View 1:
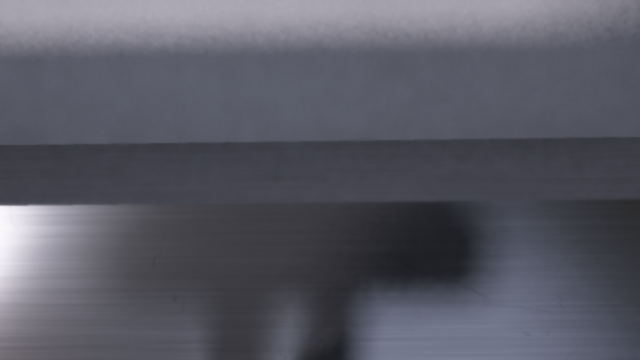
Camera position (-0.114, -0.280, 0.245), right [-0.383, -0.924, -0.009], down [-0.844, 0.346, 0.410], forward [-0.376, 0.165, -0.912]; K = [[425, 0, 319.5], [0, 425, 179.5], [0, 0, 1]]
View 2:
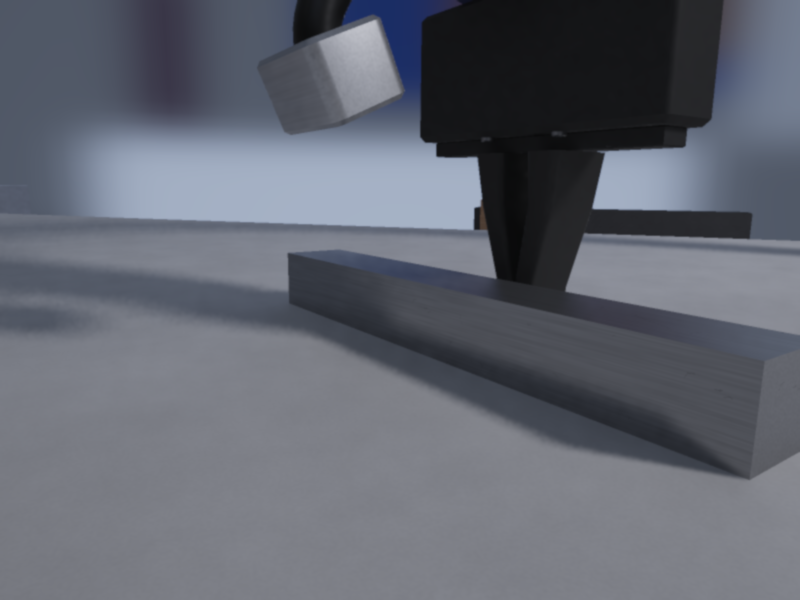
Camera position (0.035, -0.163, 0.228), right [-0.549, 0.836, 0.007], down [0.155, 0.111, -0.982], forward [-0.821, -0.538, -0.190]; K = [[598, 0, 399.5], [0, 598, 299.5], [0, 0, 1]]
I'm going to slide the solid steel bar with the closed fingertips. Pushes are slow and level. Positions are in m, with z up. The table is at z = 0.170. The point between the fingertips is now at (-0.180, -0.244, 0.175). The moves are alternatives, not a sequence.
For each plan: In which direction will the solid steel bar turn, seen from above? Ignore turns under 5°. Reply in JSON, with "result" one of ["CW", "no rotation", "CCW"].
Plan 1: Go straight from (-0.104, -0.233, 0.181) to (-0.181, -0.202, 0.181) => {"result": "CCW"}
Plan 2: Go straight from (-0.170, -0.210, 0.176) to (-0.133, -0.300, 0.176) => {"result": "no rotation"}
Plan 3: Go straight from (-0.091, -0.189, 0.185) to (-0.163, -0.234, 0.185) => {"result": "CCW"}
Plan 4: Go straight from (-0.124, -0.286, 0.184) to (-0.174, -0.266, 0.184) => {"result": "CW"}
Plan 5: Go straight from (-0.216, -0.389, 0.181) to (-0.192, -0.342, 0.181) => {"result": "no rotation"}
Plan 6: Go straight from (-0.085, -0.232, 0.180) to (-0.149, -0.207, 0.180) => {"result": "CCW"}
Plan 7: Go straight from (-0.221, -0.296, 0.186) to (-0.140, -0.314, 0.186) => {"result": "CCW"}
